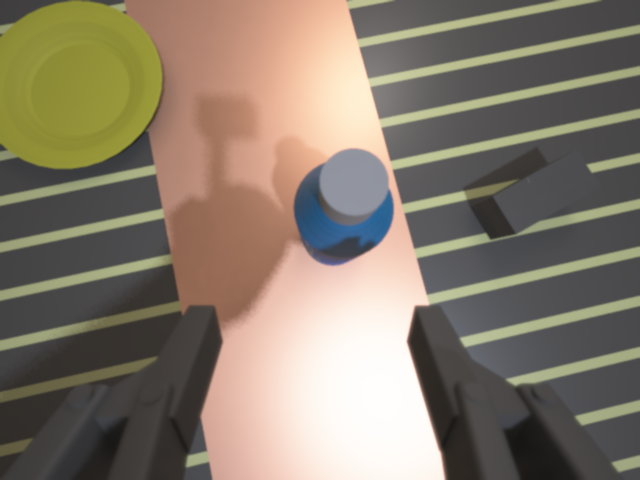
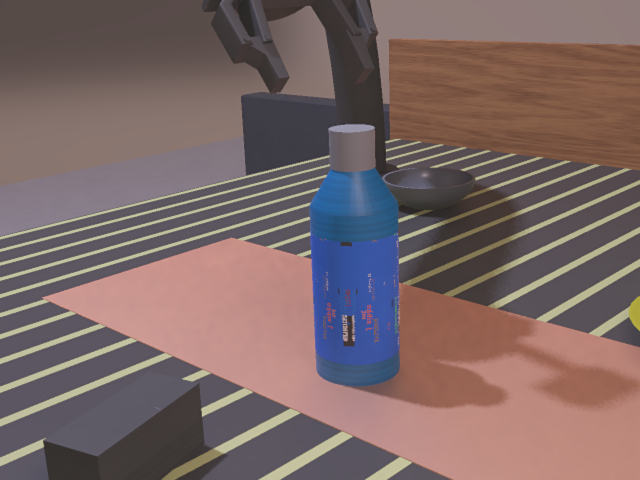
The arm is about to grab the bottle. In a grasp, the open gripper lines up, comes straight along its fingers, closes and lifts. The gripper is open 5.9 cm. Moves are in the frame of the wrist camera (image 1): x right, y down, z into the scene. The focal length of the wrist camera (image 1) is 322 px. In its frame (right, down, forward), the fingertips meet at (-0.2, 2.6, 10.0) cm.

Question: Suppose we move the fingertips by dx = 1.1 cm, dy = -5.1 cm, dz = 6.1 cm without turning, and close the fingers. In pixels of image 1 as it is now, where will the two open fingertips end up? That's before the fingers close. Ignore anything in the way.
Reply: (280, 190) and (398, 190)

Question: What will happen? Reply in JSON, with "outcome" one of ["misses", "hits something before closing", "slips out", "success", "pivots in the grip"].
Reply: {"outcome": "success"}
